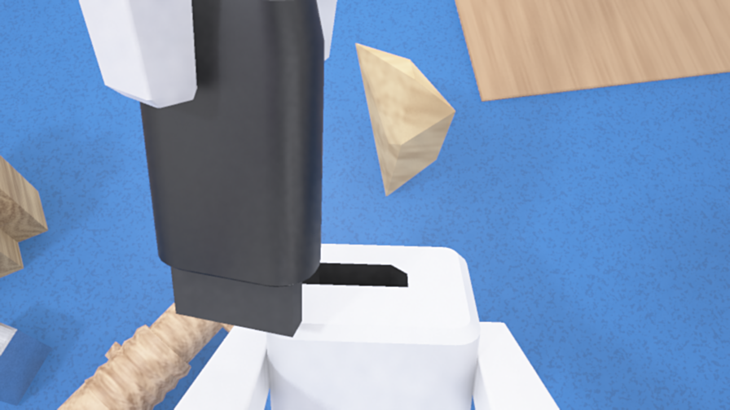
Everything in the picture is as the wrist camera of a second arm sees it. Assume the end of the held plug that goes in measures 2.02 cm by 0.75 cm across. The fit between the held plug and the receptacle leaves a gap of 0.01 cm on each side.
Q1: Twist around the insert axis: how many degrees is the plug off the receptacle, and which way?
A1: 12°, clockwise

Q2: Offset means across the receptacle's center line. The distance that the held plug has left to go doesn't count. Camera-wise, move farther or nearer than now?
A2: Farther

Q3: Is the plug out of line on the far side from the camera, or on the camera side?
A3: On the camera side, 14.2 mm.

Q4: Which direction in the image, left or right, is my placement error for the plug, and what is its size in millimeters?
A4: Left, 19.9 mm

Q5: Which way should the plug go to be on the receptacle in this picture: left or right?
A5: right

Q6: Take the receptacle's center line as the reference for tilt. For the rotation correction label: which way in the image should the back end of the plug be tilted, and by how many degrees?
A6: Left, 2°

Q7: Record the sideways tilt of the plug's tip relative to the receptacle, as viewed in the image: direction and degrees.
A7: Left, 2°
